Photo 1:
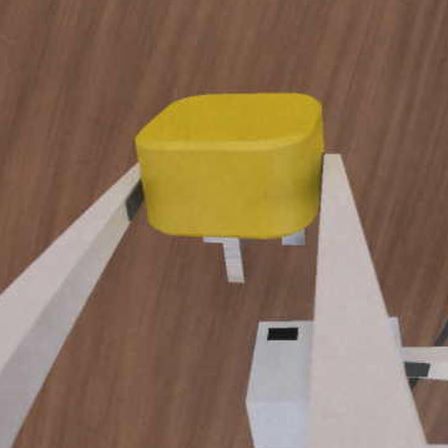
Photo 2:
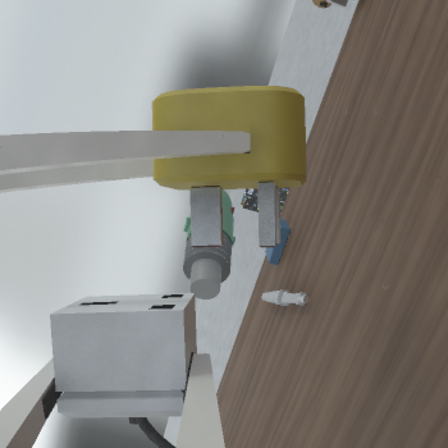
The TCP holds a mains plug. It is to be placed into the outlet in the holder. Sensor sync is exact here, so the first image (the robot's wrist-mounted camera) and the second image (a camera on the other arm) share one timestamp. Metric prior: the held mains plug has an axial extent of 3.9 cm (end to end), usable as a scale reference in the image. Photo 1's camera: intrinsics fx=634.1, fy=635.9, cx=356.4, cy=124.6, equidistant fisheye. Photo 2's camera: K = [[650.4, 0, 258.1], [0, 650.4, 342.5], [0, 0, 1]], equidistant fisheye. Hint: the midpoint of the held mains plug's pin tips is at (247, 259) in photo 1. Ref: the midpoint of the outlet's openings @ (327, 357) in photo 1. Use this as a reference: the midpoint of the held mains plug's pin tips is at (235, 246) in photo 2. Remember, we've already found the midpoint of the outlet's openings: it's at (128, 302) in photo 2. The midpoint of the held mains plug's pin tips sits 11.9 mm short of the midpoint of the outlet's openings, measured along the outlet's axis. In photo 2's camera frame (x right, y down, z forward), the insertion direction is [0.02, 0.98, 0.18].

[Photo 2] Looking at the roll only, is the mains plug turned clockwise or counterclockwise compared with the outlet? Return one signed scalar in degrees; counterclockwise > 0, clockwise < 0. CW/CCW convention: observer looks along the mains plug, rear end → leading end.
-6
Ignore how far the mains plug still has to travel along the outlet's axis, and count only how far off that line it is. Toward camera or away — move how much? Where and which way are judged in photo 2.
18 mm toward the camera.
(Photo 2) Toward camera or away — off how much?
18 mm away from the camera.
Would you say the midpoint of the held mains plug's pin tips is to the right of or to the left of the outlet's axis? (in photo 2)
Right
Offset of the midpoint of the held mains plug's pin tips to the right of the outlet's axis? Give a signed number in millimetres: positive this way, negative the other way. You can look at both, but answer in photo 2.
27
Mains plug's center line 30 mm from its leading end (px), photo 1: (234, 151)
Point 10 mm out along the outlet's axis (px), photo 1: (324, 323)
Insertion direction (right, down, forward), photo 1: [0.03, 0.95, 0.32]
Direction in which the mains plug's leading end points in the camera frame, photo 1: [0.03, 0.95, 0.32]
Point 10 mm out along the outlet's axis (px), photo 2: (127, 260)
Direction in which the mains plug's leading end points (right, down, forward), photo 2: [0.02, 0.98, 0.18]
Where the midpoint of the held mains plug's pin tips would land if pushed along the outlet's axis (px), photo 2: (236, 290)
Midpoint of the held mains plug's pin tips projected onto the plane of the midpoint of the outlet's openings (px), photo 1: (252, 297)
